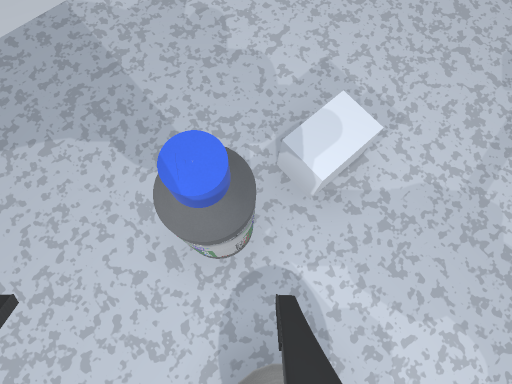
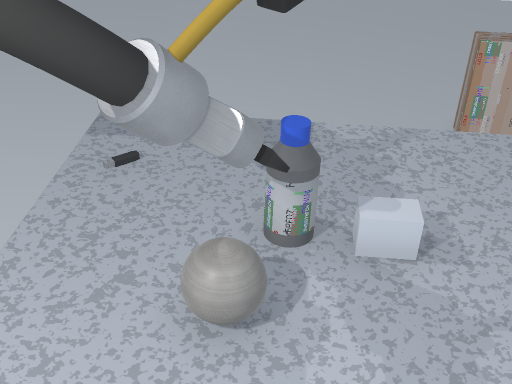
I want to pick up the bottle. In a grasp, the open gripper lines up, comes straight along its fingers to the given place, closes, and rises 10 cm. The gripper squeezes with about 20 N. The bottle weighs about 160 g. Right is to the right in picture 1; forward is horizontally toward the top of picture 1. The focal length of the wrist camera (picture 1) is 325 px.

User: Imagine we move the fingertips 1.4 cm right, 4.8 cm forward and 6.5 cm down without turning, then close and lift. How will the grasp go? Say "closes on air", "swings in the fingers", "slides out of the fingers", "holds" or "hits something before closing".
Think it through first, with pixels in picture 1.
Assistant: Open fingertips: (126, 213) and (287, 214)
Their height above the table: 4.9 cm
Way in: clear.
The fingers overlap it by 3.2 cm from their tips.
Width at the pads: 5.1 cm
Once gripped, the pads press on it about 5° from head-on.
Weight: about 160 g
Center of mass: (212, 207)
The pads can hold that.
Answer: holds

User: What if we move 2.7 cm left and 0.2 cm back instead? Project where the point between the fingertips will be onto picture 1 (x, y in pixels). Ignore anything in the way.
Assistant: (75, 303)

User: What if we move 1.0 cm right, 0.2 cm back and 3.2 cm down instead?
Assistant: (188, 301)

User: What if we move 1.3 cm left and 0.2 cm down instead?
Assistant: (116, 298)

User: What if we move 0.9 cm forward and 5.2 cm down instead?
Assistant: (176, 278)

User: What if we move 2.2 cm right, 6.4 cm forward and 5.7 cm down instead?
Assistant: (221, 187)

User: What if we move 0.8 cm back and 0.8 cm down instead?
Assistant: (151, 319)

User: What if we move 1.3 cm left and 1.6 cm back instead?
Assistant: (109, 342)
